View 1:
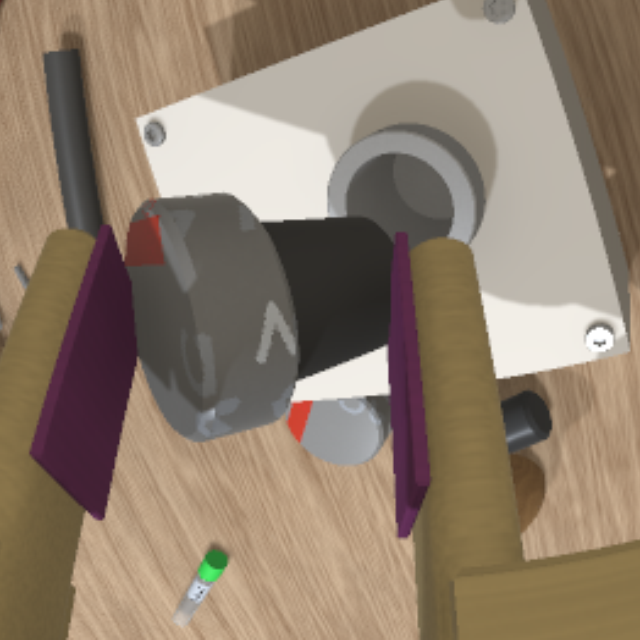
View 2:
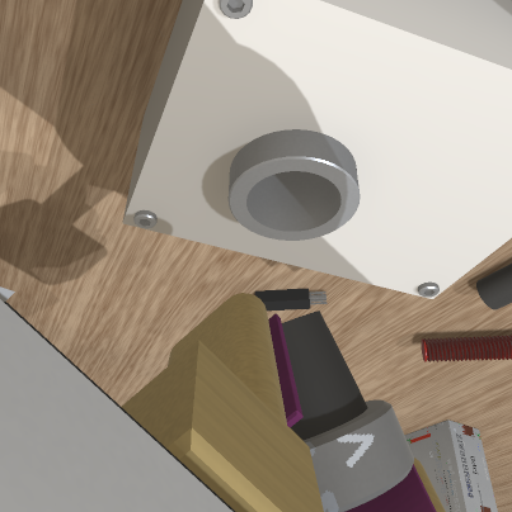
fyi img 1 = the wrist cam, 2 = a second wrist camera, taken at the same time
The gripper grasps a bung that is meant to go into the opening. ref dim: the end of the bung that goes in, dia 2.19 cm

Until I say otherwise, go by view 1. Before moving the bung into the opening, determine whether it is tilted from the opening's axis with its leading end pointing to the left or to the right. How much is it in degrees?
32 deg right

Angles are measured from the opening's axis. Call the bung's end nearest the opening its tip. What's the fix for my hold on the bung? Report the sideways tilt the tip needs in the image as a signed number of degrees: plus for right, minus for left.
-32°

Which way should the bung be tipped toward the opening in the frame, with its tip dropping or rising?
rising

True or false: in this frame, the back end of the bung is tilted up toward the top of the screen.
True

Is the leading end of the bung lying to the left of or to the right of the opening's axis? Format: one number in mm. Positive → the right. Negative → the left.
7

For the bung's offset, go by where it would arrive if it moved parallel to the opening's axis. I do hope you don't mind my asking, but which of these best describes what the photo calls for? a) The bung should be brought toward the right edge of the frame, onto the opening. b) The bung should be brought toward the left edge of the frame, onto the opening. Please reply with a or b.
b
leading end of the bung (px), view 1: (364, 282)
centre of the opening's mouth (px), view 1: (398, 208)
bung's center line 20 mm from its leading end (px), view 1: (237, 309)
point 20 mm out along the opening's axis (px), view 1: (360, 240)
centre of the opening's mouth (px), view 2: (293, 203)
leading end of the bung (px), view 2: (272, 328)
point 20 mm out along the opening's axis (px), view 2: (296, 273)
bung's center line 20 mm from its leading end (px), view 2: (312, 431)
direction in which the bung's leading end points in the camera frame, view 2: [-0.35, -0.90, 0.26]
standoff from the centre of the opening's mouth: 36 mm
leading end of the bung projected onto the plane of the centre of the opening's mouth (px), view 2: (271, 190)
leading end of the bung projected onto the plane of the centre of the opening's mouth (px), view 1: (433, 212)

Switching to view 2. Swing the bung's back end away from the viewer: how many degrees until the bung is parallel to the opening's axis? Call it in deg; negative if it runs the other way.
-26

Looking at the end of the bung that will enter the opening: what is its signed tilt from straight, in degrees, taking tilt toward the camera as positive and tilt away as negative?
26°
